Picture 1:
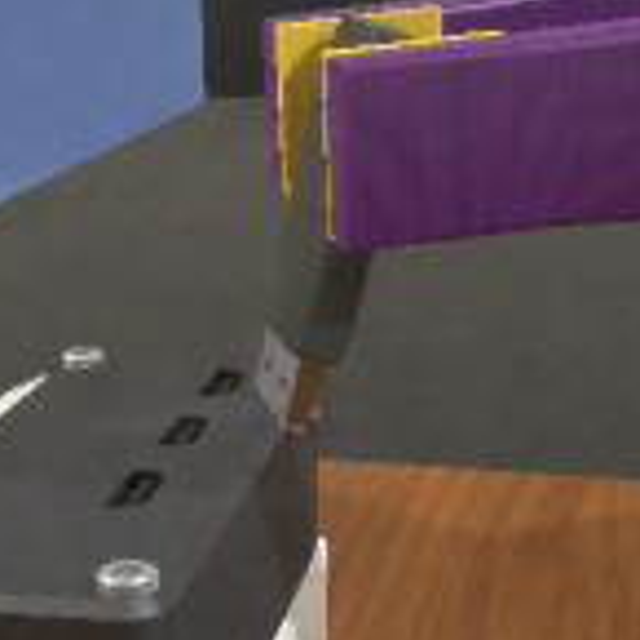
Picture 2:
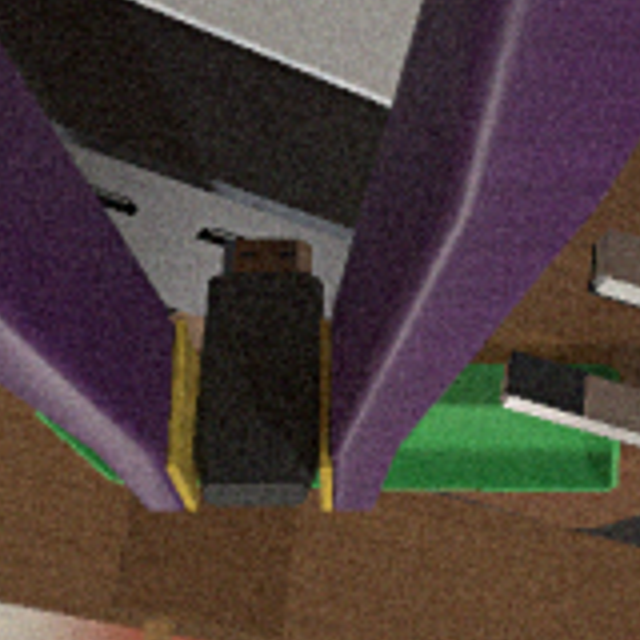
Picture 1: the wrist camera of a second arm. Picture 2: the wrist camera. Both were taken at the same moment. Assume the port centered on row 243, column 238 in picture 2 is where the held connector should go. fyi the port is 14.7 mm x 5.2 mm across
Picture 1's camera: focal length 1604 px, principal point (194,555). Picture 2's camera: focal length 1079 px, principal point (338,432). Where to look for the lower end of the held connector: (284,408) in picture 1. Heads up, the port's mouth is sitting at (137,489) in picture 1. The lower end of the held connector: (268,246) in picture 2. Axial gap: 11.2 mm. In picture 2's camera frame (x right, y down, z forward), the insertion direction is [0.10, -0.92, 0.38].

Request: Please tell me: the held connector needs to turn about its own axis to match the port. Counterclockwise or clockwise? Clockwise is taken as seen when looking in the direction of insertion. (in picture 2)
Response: clockwise
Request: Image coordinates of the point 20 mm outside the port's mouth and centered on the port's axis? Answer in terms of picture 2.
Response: (222,343)
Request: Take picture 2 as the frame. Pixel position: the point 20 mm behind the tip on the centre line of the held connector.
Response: (263,342)
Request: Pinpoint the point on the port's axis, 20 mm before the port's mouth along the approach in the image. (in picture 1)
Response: (129,337)
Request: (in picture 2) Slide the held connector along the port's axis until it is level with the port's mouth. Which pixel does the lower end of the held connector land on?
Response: (276,187)
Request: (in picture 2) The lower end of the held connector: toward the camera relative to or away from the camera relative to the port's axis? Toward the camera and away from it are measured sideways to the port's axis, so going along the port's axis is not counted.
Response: toward
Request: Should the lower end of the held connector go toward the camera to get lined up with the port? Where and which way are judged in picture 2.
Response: no
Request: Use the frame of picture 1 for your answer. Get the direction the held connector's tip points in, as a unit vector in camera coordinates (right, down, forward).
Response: [-0.21, 0.89, 0.40]
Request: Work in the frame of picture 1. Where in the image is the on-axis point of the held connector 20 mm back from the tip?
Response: (323,253)
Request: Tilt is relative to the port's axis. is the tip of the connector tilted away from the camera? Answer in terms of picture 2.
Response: yes
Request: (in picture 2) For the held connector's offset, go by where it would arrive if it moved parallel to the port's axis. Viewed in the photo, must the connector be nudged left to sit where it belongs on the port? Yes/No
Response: Yes
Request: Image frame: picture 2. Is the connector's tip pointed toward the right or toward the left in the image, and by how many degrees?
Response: Toward the left, 3°
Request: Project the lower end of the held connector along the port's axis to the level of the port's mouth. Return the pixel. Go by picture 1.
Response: (286,493)
